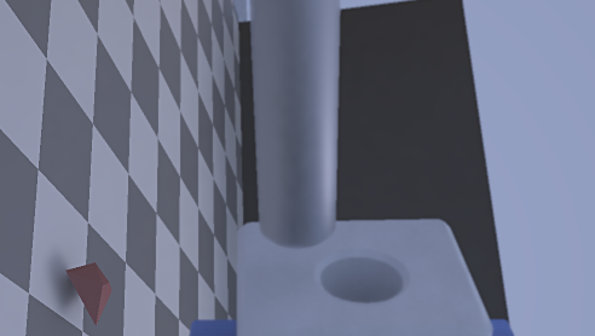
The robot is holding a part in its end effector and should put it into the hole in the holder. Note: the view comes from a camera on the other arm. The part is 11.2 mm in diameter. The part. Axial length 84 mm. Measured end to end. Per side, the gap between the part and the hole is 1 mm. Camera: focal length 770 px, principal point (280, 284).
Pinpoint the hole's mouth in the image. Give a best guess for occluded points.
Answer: (361, 274)

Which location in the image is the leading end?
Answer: (297, 232)

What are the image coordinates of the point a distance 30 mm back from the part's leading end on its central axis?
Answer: (295, 28)

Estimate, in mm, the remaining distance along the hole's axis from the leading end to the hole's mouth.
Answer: 9.0 mm

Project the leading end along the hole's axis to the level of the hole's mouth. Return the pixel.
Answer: (296, 282)

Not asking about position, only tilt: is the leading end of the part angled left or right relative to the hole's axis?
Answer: right

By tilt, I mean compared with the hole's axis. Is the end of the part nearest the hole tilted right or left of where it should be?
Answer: right

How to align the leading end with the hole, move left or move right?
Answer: right

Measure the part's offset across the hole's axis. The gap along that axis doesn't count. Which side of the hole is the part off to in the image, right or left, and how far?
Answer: Left, 10.1 mm

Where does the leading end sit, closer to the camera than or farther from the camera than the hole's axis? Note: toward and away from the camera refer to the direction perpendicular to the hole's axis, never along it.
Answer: closer

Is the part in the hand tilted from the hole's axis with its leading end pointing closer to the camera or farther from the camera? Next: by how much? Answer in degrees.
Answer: closer, 1 deg
